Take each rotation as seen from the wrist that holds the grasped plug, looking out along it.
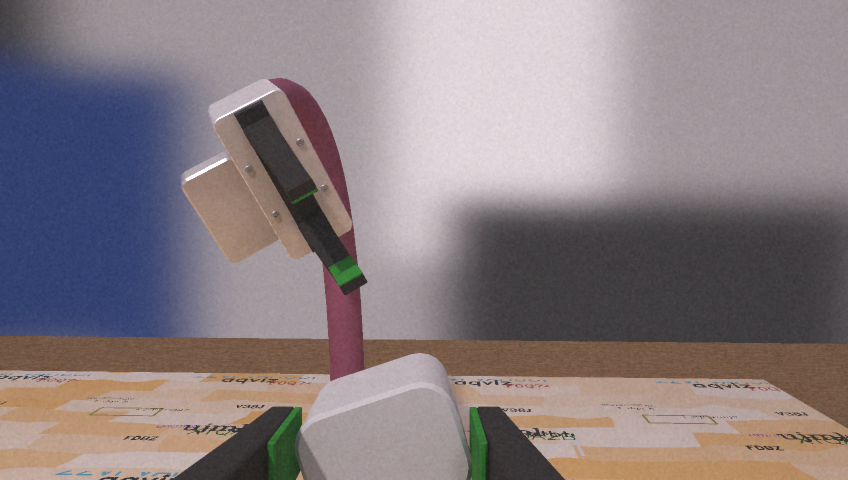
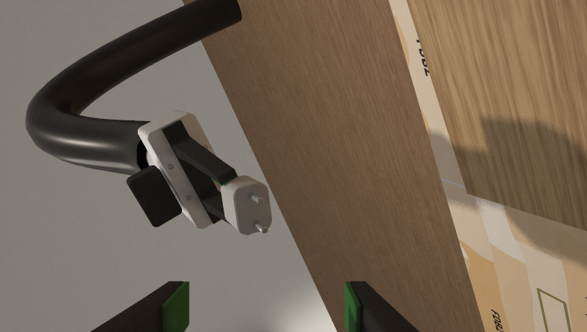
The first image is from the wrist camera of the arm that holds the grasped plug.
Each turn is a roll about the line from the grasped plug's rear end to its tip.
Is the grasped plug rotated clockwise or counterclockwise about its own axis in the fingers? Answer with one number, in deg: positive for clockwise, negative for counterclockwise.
-18

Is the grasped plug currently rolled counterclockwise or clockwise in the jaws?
counterclockwise
